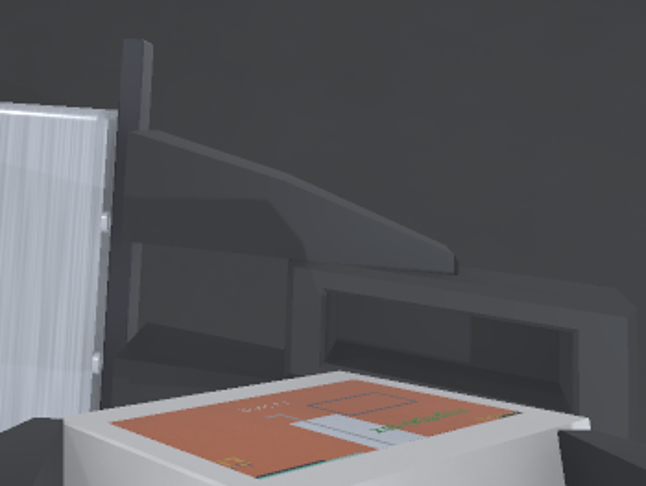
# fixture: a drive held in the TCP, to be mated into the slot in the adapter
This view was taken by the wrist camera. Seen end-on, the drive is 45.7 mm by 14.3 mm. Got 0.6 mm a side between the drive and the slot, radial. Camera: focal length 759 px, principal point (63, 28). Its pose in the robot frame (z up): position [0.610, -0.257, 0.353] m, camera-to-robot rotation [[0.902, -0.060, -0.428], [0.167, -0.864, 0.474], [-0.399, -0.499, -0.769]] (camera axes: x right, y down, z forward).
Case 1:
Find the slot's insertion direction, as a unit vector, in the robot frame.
[0.02, 0.39, -0.92]
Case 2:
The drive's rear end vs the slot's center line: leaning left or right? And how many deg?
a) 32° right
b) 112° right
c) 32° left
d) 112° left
c
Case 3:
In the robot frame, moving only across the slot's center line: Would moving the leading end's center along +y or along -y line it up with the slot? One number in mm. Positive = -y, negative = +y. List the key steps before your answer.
Move right ≈ -1.7 mm, along [1.00, -0.01, 0.01]
Move toward the bottom of the picture ≈ -6.8 mm, along [0.00, -0.92, -0.39]
y: -1.7 × -0.01 + -6.8 × -0.92 = 6.3 mm
=> -6.3
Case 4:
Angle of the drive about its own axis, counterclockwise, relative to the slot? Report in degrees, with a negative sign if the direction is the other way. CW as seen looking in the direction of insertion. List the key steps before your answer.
Across its leading end, its midline runs from (448, 390) to (459, 481)
Matched to the slot, that would run from (454, 392) to (452, 479)
So it's rolled about 9° counterclockwise
=> 9
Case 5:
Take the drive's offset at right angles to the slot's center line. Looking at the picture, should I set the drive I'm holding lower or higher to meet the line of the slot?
higher
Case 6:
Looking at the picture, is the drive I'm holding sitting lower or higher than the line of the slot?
lower
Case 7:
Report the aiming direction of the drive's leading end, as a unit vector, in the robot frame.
[0.54, 0.28, -0.79]
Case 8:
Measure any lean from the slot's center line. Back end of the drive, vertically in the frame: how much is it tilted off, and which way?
3°, up
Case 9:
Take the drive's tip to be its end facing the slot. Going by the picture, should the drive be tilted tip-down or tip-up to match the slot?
tip-up
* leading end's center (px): (453, 435)
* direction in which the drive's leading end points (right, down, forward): [0.85, 0.12, 0.51]
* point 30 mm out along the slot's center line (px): (440, 392)
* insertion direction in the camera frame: [0.45, 0.12, 0.89]
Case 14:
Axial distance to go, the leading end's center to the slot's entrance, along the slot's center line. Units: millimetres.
Unclear when looking along the axis: about 21 to 41 mm. A look from the side would help.
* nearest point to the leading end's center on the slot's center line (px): (440, 392)
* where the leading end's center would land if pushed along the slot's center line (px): (452, 384)
